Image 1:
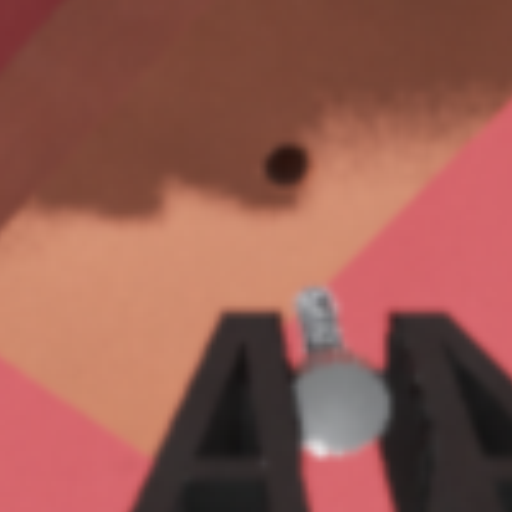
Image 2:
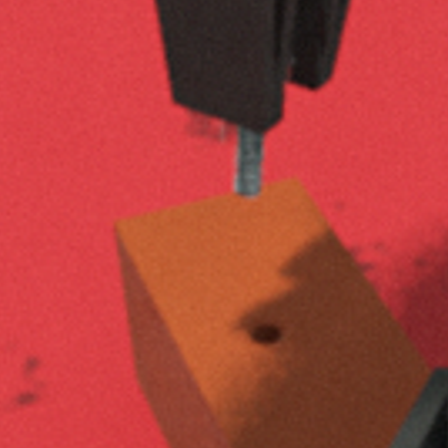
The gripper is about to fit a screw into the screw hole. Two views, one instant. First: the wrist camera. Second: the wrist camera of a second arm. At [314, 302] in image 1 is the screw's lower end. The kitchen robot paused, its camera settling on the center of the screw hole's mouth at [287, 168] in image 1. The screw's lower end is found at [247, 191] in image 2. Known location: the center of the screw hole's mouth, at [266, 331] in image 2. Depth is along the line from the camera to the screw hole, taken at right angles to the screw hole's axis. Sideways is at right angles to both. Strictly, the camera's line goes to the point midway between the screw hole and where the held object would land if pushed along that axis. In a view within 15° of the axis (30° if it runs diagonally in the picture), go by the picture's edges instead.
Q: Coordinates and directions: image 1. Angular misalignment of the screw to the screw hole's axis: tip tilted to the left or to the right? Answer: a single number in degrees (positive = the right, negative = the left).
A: +4.1
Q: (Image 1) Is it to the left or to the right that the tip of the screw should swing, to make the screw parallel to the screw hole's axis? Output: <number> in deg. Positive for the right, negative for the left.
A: -4.1
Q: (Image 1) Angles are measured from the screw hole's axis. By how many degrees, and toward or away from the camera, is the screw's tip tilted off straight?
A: 6.3 degrees, away from the camera.
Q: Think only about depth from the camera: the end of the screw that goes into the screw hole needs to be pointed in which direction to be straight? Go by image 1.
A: Toward the camera
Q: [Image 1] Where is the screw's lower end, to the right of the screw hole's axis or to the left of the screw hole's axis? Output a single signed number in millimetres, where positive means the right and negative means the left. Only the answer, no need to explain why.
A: -2.5
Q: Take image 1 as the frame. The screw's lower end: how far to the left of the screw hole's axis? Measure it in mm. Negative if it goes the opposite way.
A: +2.5
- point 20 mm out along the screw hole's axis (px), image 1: [325, 261]
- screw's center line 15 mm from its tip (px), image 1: [329, 376]
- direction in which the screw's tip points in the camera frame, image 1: [0.00, -0.49, 0.87]
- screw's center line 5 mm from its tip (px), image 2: [249, 160]
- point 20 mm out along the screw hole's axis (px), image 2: [258, 222]
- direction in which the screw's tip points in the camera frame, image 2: [-0.12, 0.76, 0.64]
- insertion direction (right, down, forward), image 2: [-0.01, 0.72, 0.69]
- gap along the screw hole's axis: 23.6 mm
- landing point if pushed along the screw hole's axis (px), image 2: [257, 321]
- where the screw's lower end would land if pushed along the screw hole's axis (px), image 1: [271, 190]
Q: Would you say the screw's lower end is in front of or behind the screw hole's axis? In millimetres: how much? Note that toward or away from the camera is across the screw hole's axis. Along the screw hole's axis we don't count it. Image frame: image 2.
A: 2.7 mm behind
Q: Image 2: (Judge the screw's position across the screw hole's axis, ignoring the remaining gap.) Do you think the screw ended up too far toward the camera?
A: No
